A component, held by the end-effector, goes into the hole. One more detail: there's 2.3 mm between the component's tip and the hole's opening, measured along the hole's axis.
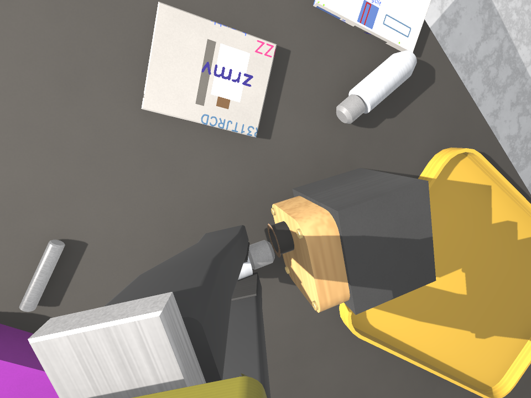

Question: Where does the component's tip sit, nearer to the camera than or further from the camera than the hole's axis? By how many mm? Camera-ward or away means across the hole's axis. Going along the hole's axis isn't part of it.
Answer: Hard to tell from this view: somewhere between 2.0 mm nearer and 10.0 mm further. I'd look again from closer, or from another side.
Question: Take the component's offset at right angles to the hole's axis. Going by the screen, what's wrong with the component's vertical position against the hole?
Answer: It's low
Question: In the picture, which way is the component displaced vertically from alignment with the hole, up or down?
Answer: Down
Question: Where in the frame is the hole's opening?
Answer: (273, 240)
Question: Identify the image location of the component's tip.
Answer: (271, 250)
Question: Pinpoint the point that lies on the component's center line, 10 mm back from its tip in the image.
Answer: (254, 256)
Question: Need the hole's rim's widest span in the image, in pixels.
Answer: 26 px
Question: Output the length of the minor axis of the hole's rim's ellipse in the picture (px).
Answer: 5 px
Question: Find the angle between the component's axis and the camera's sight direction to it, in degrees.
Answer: 78°
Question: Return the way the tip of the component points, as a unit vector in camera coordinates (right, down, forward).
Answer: [0.92, -0.30, 0.24]
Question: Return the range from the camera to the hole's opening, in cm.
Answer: 15.7 cm
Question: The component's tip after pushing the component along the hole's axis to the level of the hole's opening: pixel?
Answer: (275, 248)
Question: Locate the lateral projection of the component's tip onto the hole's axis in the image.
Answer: (269, 241)
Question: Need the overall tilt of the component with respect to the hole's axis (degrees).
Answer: 2°
